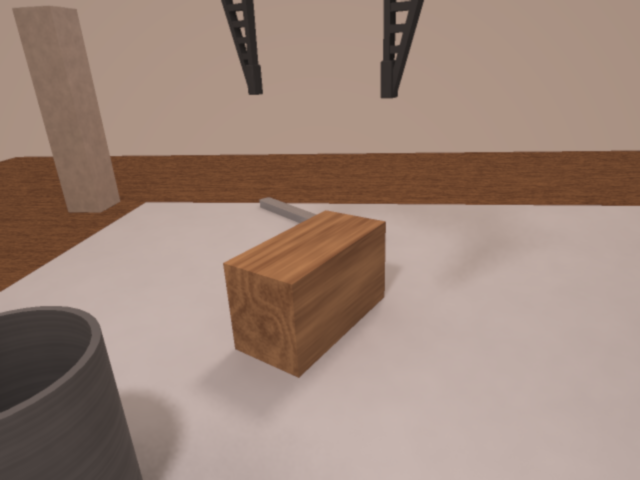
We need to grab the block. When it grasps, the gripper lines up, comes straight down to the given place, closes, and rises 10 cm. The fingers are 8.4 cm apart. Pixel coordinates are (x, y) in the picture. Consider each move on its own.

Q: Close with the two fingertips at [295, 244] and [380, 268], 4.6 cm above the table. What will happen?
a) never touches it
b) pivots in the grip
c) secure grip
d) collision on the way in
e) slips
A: c

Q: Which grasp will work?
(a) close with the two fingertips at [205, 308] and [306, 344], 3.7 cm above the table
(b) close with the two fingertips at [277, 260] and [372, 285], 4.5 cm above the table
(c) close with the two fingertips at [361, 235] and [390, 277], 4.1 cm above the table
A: (b)

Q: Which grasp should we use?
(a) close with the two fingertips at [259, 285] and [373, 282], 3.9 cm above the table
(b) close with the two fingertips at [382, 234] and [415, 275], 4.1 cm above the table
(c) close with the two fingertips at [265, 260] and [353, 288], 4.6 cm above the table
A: (c)

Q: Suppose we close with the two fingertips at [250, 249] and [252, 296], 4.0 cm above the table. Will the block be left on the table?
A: Yes.

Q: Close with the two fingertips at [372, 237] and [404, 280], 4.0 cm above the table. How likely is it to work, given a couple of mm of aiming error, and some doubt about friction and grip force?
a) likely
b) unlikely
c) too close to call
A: b

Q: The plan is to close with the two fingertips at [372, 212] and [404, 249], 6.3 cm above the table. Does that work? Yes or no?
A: No

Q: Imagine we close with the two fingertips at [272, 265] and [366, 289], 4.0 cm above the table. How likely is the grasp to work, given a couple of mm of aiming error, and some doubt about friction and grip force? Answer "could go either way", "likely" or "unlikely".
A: likely

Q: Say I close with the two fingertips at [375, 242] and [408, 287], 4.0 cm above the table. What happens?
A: It slips out as the fingers close.
